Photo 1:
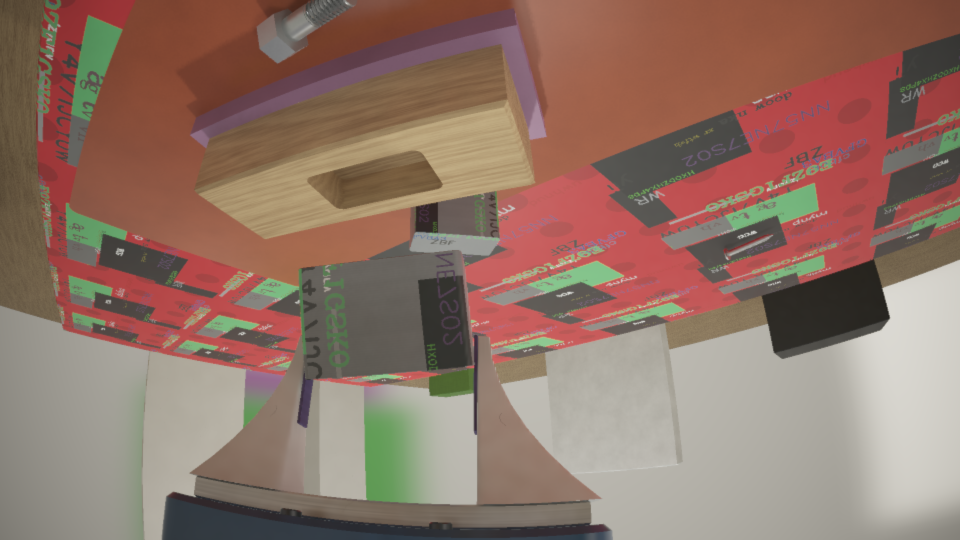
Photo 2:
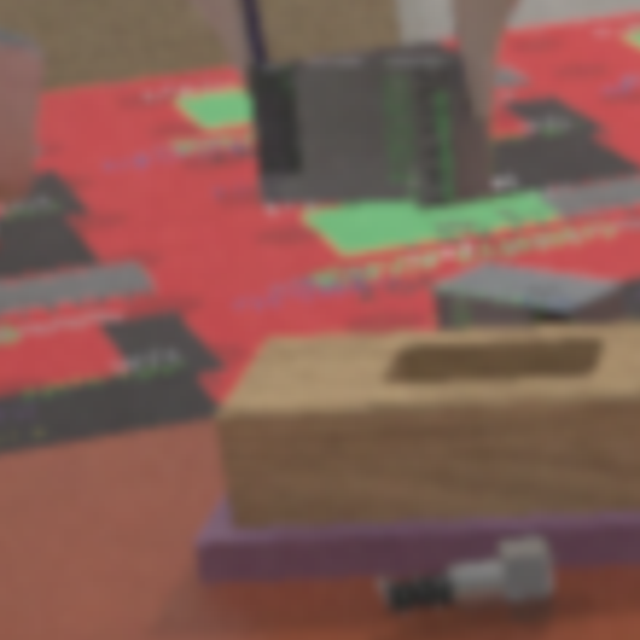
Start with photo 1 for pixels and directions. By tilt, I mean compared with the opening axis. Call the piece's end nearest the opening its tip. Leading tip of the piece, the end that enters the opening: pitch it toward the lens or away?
Away
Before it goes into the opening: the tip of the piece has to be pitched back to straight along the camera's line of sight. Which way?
Away from the lens
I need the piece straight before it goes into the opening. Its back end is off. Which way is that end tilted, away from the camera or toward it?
Away from the camera.
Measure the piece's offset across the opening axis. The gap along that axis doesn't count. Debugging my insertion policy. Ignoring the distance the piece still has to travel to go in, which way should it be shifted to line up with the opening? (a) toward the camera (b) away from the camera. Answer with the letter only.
b
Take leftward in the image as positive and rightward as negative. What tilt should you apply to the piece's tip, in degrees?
-6°
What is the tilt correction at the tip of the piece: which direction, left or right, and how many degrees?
Right, 6°
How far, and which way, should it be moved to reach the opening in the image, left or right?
5 mm left
